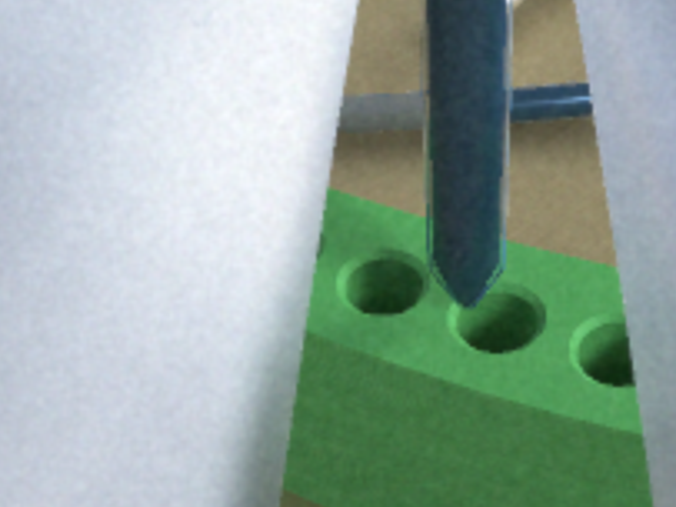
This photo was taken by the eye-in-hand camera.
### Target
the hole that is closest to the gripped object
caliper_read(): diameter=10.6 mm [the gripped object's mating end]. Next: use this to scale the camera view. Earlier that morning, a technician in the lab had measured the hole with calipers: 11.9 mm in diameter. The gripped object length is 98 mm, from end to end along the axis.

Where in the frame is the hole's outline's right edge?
x=538, y=314
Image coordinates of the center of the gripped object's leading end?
x=466, y=304
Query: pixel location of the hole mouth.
x=497, y=317
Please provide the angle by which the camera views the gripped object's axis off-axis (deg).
39.9
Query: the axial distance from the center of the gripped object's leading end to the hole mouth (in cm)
0.35
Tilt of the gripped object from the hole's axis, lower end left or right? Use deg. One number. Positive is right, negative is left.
-2.2
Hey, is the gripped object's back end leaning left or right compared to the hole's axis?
Right
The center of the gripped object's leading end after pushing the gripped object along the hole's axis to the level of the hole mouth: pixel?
x=467, y=318
